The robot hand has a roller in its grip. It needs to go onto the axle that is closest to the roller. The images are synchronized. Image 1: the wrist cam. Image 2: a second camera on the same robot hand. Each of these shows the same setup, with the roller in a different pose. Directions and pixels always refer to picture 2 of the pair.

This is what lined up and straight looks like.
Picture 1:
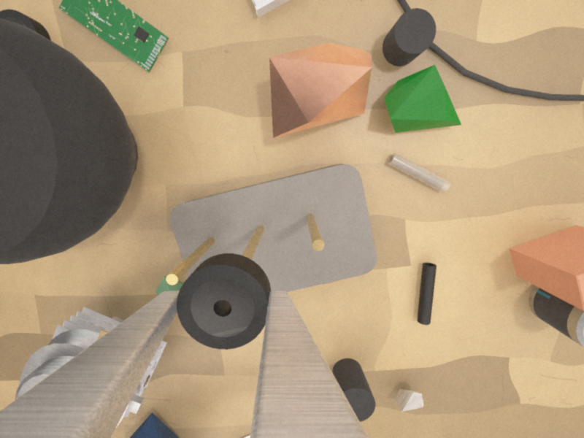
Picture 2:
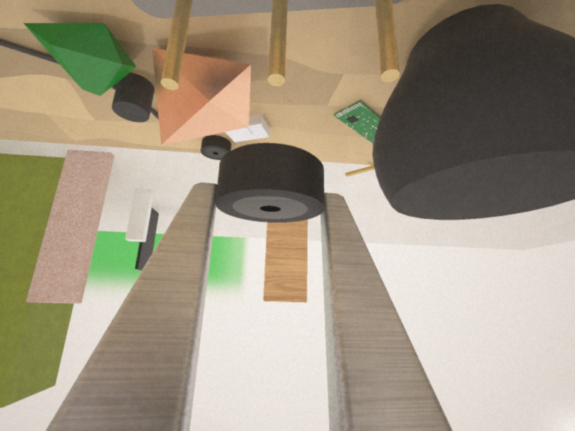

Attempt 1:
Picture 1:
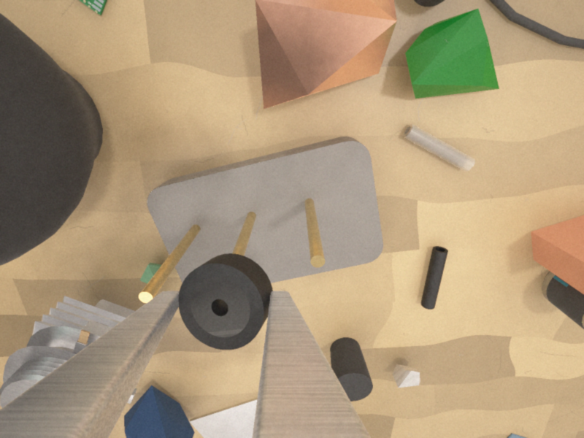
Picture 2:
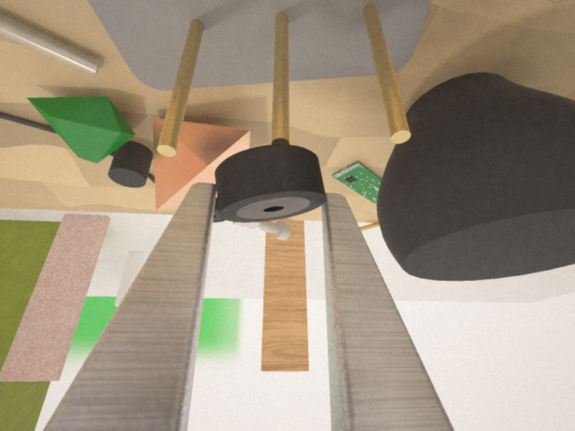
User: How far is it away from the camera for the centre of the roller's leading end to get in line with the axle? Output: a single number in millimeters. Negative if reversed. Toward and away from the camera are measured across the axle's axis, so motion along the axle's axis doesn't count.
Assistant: -0.2
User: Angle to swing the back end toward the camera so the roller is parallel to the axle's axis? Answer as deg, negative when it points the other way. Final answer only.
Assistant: 14
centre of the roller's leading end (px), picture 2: (267, 167)
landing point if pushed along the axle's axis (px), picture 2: (267, 144)
